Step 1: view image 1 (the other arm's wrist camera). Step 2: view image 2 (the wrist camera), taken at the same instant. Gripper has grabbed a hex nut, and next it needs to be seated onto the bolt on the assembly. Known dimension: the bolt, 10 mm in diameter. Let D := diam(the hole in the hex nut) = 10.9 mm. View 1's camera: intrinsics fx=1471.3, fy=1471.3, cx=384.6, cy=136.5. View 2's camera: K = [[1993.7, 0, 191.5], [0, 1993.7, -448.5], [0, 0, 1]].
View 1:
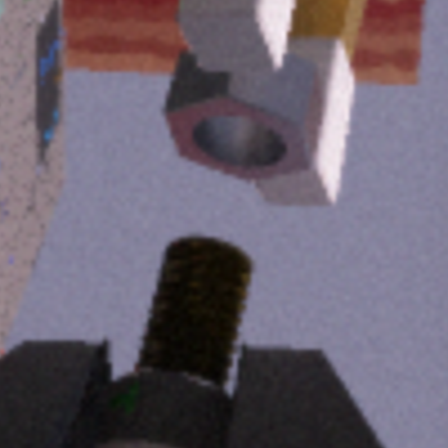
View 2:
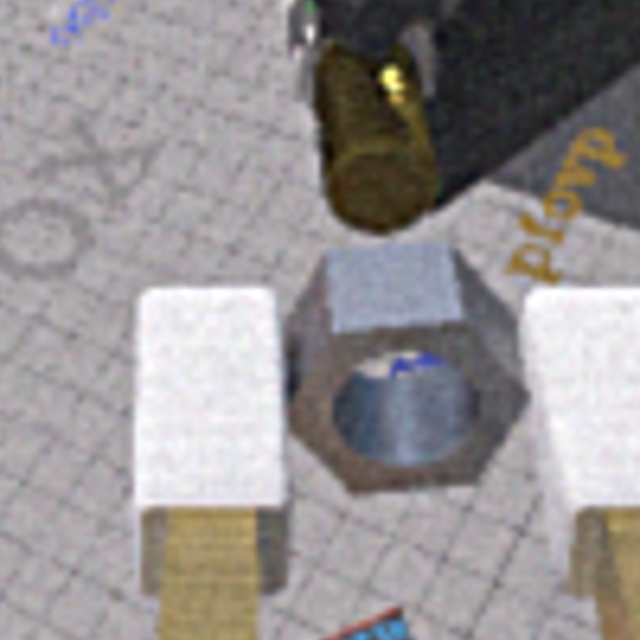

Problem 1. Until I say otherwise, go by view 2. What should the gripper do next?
It's lined up and straight, so slide it straight on.
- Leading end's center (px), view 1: (238, 142)
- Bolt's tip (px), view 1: (210, 256)
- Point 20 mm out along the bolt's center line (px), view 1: (247, 102)
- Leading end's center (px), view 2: (394, 323)
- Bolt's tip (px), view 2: (381, 192)
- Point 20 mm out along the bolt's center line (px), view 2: (406, 374)
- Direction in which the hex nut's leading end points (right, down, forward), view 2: [-0.01, -0.39, 0.92]
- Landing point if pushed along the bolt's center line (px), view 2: (377, 192)
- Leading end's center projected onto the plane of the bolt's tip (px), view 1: (211, 257)
